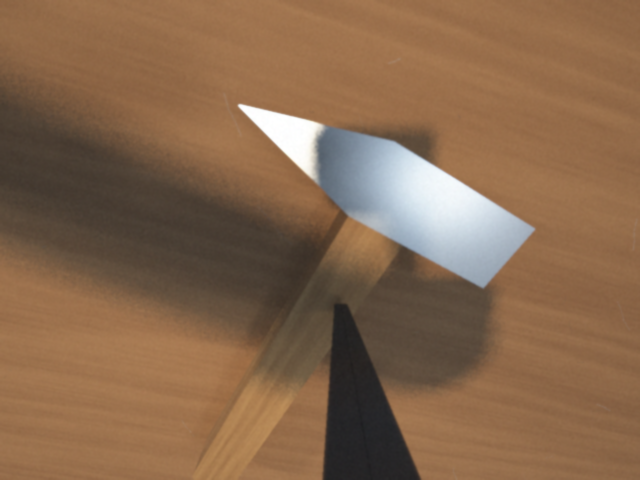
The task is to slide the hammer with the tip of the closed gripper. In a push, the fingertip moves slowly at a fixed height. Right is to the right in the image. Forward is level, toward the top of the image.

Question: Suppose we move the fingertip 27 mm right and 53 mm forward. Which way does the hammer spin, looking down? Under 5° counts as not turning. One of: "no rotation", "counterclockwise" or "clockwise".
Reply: no rotation

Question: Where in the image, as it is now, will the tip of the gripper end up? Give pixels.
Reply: (410, 200)

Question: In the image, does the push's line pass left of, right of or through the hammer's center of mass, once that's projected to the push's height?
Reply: Through it

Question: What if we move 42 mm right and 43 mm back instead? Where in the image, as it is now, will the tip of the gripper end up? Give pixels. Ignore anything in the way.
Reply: (416, 374)

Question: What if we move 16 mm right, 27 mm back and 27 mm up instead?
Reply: (381, 401)
